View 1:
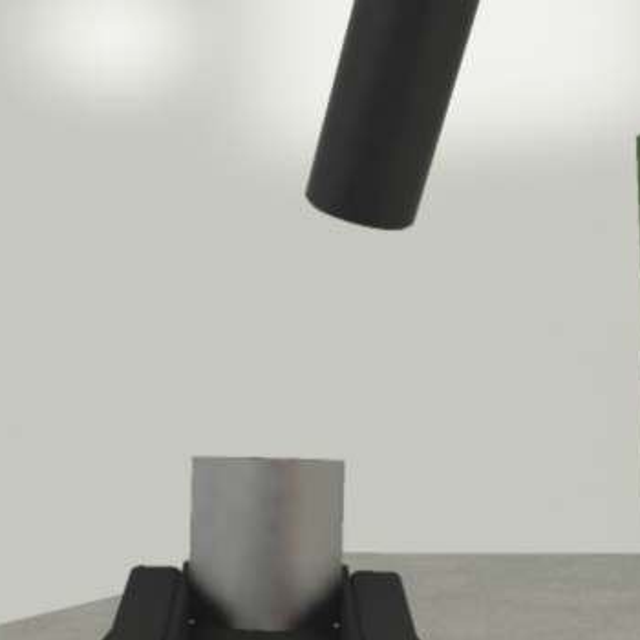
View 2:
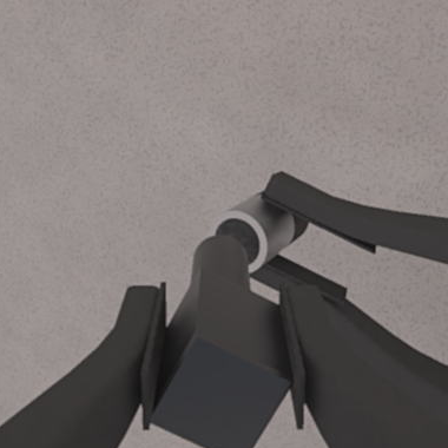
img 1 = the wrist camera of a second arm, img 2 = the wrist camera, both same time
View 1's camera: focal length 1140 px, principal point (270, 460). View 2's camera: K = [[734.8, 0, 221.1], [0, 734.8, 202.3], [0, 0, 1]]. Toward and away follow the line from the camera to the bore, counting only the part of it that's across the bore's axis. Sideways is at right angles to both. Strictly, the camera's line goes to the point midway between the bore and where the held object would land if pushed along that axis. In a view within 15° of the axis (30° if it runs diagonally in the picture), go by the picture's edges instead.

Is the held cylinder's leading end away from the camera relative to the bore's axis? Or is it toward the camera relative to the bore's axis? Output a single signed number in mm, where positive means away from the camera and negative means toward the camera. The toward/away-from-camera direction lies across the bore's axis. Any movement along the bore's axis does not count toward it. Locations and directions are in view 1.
-5.7
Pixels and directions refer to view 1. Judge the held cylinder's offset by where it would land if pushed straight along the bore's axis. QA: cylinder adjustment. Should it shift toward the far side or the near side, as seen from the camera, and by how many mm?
Far side, 5.7 mm
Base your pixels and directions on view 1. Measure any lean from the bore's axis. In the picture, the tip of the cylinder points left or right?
left
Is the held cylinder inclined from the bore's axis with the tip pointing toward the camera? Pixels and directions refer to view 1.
no
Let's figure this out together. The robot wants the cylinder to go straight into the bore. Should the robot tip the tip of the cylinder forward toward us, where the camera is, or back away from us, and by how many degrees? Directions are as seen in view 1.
Forward toward us, 25 degrees.
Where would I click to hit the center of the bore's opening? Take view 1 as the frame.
(268, 458)
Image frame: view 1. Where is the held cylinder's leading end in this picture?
(358, 213)
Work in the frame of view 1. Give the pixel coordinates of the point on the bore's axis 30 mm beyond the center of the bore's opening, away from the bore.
(274, 196)
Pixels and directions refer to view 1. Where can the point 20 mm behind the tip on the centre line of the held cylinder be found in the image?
(410, 22)
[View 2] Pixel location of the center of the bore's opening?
(237, 242)
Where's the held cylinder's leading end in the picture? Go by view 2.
(220, 260)
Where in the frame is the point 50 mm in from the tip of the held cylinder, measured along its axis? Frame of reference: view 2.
(219, 366)
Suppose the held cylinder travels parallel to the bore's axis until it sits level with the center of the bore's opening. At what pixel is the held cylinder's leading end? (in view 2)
(269, 227)
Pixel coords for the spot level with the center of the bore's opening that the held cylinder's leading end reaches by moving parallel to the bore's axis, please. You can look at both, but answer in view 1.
(351, 460)
